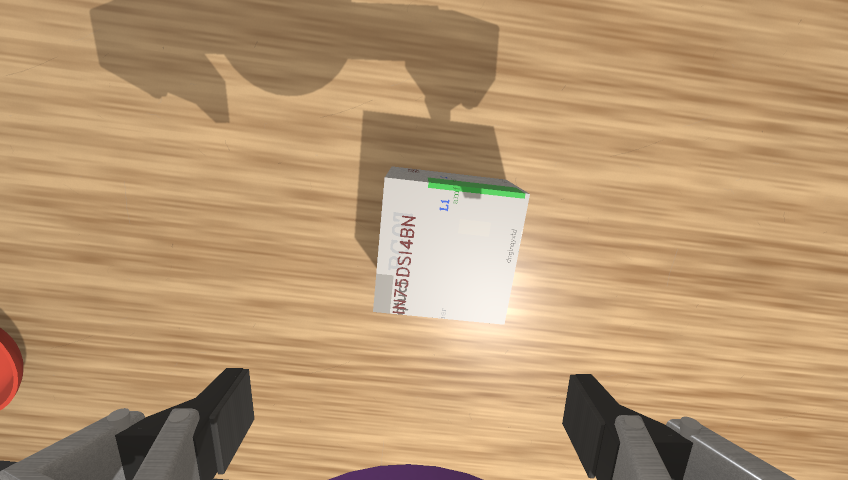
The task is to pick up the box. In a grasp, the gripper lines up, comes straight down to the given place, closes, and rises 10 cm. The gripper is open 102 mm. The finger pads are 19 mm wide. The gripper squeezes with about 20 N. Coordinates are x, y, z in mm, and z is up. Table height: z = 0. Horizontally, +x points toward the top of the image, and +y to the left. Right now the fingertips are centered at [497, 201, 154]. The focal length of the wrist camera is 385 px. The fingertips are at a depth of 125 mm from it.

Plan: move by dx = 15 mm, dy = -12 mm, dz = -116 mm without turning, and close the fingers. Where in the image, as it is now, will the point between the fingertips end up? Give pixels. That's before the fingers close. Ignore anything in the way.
[433, 246]

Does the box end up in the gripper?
Yes.

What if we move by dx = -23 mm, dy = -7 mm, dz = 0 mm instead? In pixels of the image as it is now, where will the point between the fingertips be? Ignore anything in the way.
[432, 452]

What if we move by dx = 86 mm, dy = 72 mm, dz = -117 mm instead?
[282, 123]

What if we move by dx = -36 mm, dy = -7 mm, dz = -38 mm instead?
[429, 407]

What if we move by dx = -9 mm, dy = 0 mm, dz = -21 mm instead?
[412, 379]

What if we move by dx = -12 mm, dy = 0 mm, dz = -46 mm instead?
[412, 350]

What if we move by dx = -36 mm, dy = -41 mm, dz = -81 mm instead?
[487, 352]

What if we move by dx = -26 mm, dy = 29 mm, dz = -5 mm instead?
[329, 449]
